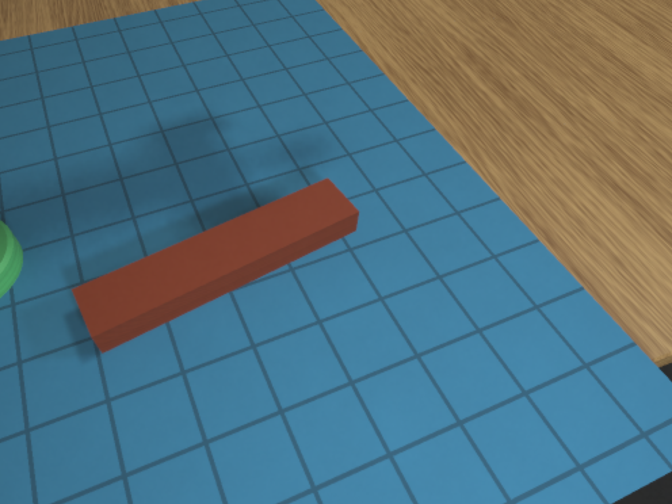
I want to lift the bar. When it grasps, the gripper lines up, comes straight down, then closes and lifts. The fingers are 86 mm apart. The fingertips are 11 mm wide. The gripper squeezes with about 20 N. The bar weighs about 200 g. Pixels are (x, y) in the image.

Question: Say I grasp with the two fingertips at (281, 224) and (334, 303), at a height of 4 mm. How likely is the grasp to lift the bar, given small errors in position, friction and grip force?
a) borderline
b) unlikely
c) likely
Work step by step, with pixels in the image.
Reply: Way in: a finger hits the bar at (274, 209).
Answer: b
